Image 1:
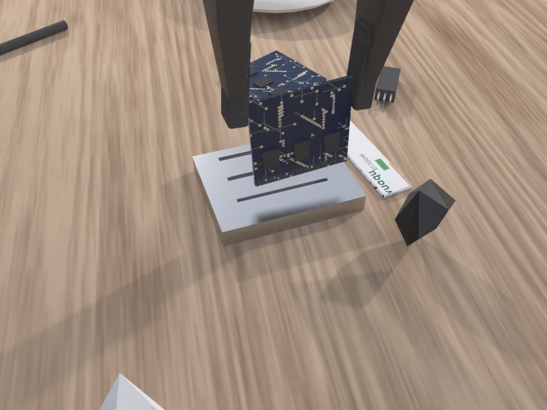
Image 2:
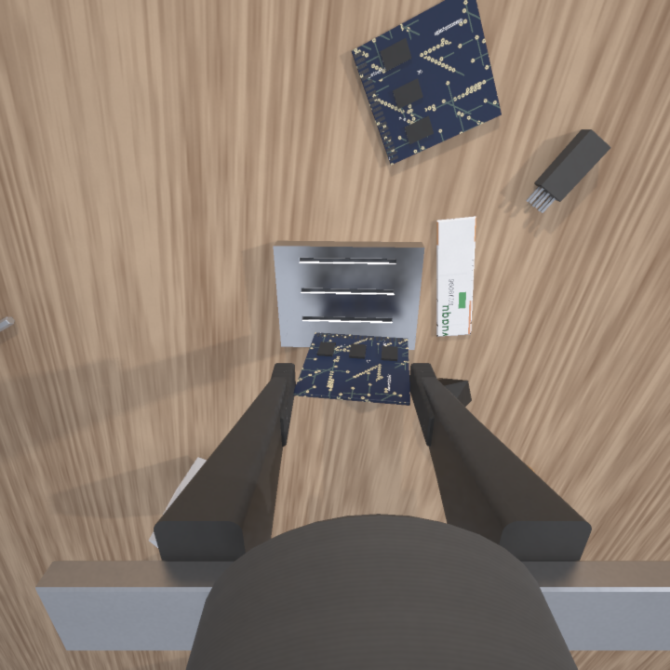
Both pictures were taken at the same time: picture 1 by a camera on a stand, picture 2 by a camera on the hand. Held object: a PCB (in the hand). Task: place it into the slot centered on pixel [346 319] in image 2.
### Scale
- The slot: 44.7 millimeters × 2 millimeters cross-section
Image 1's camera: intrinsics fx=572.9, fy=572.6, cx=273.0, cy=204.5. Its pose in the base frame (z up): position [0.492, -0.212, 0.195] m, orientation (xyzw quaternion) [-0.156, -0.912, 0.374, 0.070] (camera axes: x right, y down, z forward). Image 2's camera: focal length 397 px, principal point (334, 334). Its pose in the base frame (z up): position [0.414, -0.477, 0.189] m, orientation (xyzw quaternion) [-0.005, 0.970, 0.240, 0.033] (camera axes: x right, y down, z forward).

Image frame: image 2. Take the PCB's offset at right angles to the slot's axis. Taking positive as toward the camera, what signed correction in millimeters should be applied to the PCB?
+3 mm

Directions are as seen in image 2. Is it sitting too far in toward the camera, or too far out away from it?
Too far out away from it

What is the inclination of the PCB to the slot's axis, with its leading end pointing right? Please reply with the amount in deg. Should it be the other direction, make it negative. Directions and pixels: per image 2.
+4

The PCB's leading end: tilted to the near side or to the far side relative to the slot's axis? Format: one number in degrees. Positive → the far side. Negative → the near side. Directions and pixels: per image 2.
-3

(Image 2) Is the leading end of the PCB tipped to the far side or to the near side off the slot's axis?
Near side

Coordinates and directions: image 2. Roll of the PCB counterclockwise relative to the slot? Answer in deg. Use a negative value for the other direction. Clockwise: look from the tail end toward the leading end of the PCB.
0
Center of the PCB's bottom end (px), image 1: (301, 172)
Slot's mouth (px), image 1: (283, 189)
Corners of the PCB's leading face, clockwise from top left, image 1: (254, 184), (344, 159), (346, 161), (256, 187)
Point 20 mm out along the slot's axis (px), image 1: (284, 156)
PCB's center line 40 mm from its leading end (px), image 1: (300, 103)
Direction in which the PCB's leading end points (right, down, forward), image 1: [0.04, 0.66, 0.75]
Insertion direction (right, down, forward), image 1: [-0.01, 0.70, 0.71]
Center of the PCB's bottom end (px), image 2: (360, 336)
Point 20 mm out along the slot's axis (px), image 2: (345, 338)
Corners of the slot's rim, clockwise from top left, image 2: (302, 316), (391, 318), (391, 322), (302, 320)
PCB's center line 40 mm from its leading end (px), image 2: (352, 387)
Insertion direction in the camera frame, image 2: [0.07, -0.47, 0.88]
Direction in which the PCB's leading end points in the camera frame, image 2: [0.14, -0.50, 0.86]
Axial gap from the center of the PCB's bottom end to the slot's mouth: 11 mm
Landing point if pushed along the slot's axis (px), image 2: (361, 326)
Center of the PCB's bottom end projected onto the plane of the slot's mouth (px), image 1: (300, 190)
